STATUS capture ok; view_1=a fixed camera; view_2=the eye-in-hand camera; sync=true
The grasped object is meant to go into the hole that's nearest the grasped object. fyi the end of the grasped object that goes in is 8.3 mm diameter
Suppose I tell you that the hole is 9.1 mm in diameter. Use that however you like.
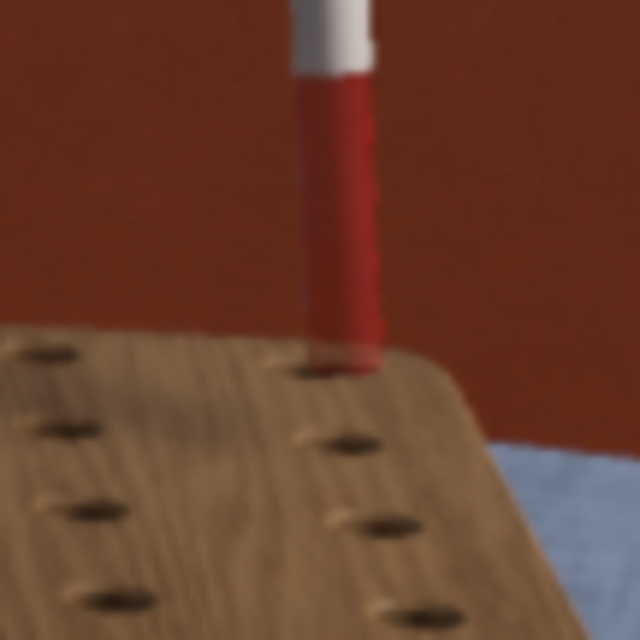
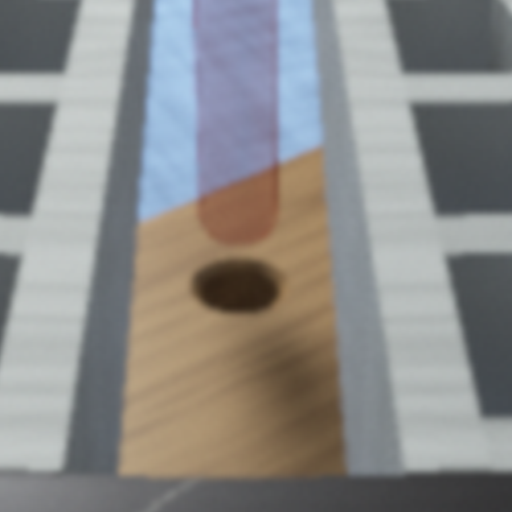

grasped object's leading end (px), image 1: (346, 372)
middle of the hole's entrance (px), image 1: (337, 441)
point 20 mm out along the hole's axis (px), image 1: (357, 274)
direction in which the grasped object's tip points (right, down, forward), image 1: [0.10, 0.96, 0.25]
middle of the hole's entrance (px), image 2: (239, 285)
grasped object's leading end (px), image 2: (238, 221)
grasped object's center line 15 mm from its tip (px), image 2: (237, 115)
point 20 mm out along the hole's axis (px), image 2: (239, 127)
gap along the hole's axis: 8.4 mm
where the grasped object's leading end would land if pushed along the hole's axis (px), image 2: (238, 285)
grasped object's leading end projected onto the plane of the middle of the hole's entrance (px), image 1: (337, 441)
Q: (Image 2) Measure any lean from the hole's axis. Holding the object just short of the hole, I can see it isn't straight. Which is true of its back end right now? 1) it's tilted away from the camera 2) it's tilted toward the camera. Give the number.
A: 2
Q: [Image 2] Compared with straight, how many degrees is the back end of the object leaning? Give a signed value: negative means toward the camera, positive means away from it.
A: -11.1°
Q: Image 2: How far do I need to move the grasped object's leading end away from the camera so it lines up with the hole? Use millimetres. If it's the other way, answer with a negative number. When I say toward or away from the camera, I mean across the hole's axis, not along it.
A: 0.0
